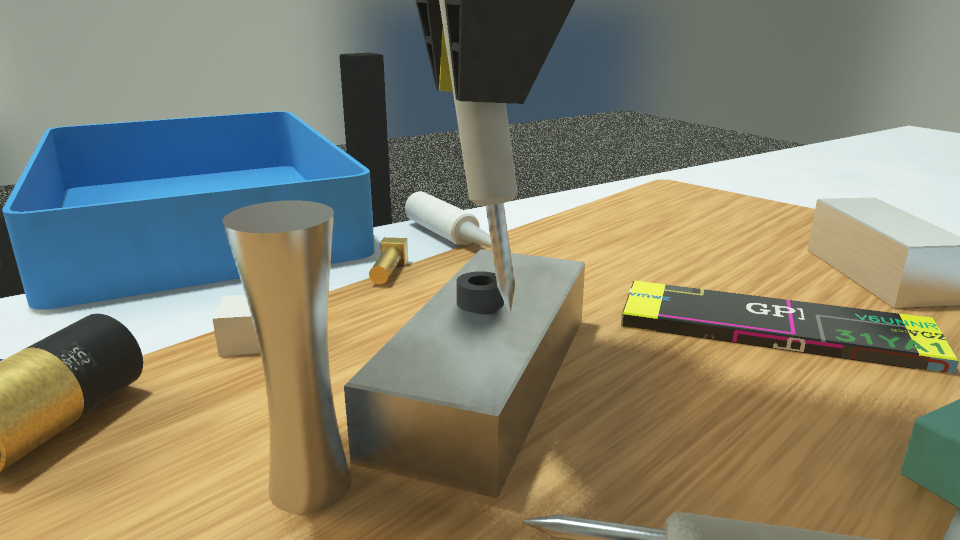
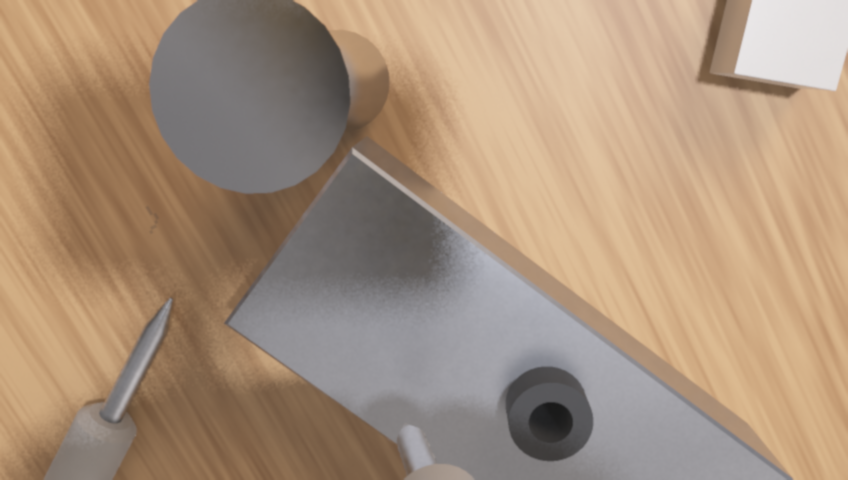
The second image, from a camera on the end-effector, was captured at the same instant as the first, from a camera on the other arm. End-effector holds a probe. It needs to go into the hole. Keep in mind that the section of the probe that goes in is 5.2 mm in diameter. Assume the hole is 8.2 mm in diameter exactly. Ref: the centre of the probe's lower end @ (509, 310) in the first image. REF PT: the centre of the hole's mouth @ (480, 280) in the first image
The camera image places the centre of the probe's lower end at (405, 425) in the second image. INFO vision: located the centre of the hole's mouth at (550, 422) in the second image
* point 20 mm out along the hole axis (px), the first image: (480, 222)
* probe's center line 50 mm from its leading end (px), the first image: (485, 138)
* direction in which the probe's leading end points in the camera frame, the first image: [0.15, 0.96, 0.22]
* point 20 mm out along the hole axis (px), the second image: (565, 477)
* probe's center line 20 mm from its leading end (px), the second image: (422, 469)
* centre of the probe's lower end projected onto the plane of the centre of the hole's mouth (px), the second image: (405, 422)
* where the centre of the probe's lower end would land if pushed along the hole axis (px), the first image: (509, 314)

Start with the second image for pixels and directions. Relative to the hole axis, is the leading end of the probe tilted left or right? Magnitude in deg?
left, 11°

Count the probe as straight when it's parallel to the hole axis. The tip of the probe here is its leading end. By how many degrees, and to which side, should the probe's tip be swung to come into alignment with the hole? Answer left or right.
11 degrees, right

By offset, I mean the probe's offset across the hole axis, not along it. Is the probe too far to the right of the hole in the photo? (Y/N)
N

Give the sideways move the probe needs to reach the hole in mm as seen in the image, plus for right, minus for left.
+26.8 mm

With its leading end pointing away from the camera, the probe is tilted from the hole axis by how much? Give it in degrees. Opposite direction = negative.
4
